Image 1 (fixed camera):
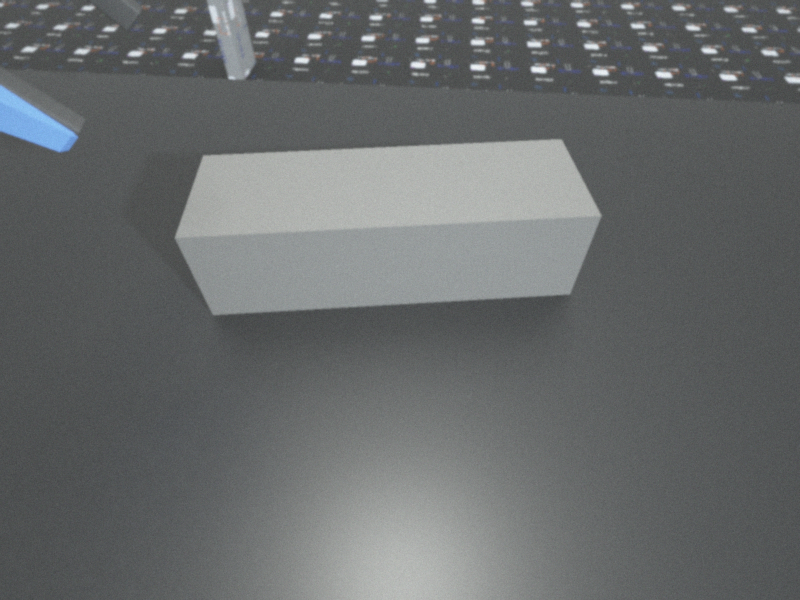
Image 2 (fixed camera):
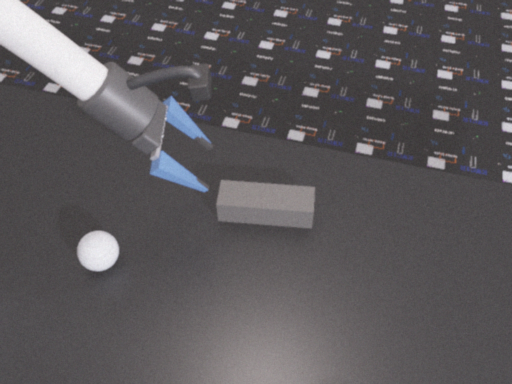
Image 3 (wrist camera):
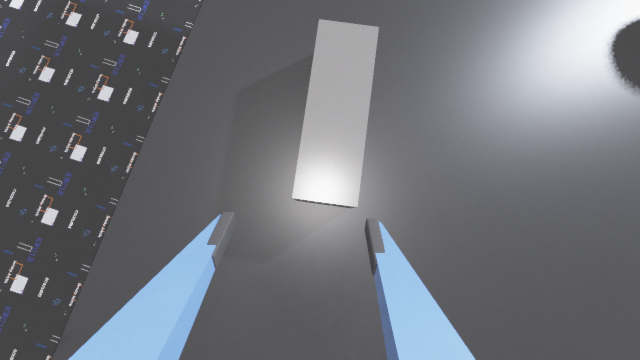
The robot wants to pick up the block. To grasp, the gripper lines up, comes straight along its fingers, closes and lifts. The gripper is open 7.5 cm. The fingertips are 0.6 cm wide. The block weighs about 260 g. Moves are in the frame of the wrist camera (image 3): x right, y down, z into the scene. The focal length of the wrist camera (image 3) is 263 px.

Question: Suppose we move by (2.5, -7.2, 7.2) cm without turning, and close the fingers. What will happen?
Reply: It's held firmly, and lifts cleanly.

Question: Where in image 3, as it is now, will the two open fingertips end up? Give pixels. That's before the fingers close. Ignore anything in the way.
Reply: (292, 121) and (380, 125)

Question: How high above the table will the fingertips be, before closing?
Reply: 1.9 cm

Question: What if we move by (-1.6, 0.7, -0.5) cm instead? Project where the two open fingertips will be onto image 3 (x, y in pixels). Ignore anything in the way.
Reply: (204, 232) and (338, 238)

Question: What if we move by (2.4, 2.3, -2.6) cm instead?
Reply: (267, 272) and (424, 280)

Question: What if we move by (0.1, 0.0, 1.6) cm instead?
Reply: (245, 214) and (362, 219)

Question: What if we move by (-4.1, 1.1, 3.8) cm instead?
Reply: (196, 225) and (299, 230)

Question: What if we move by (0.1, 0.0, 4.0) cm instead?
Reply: (254, 210) and (357, 214)

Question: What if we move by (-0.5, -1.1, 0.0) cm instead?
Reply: (226, 198) and (356, 204)

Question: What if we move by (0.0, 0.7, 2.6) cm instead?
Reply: (248, 223) and (358, 228)
